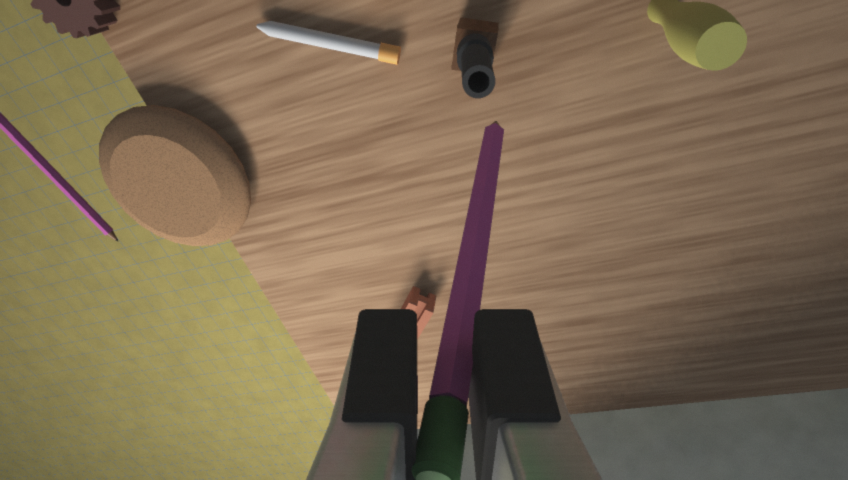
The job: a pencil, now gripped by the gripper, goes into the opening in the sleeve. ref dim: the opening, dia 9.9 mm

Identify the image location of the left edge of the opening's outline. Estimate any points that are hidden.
[468, 84]

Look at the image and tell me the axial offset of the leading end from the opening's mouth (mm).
53.0 mm

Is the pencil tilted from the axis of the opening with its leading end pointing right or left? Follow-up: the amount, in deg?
right, 8.3°

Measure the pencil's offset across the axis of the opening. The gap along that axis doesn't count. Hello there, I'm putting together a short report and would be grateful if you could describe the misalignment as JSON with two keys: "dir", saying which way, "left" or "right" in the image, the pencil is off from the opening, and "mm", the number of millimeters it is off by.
{"dir": "right", "mm": 4.1}

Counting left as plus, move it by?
4.1 mm

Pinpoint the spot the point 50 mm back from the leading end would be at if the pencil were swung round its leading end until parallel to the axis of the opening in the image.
[508, 186]

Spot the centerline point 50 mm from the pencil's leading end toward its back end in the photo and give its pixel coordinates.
[483, 191]

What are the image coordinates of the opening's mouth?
[478, 82]

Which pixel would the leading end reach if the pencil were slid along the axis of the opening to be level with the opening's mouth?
[487, 78]

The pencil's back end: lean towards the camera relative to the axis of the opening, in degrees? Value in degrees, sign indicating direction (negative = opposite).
-0.6

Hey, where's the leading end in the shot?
[495, 121]

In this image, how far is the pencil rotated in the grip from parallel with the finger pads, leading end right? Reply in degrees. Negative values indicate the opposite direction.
10.5
